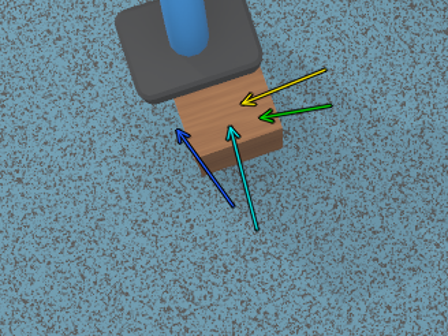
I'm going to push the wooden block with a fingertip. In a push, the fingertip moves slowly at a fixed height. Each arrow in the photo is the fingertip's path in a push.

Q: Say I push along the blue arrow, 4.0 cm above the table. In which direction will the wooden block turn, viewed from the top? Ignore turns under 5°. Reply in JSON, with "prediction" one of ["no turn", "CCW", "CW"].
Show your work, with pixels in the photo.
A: The push goes from (233, 206) to (177, 130).
In the photo, it goes mostly up.
The center of mass is at (227, 115). Projected to the push's height, it's at (225, 106).
The push's line passes left of the center of mass.
Pushing up, left of the center of mass, turns it clockwise.
Answer: {"prediction": "CW"}
